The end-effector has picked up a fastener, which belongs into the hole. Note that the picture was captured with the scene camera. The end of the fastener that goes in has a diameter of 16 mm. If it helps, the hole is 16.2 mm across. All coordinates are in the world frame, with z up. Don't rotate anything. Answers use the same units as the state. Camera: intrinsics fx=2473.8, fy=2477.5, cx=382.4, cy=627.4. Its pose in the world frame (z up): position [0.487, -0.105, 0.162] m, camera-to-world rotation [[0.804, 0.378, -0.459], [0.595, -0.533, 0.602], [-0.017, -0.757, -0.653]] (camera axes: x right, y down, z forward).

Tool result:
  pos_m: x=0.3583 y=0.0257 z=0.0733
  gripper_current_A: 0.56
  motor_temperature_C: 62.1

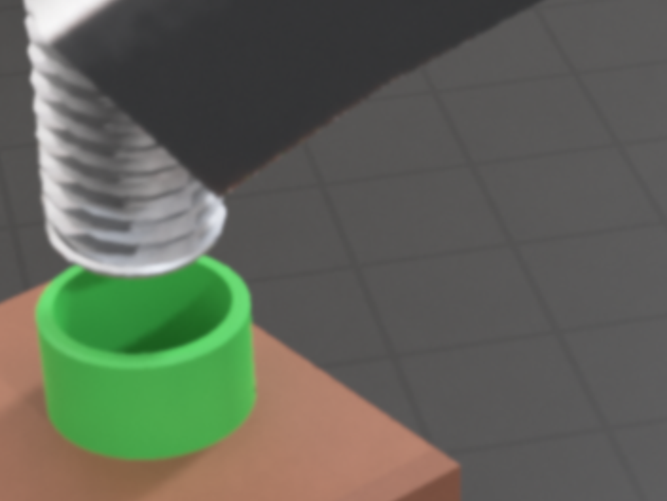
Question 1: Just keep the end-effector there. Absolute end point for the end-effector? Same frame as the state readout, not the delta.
x=0.3583 y=0.0257 z=0.0733
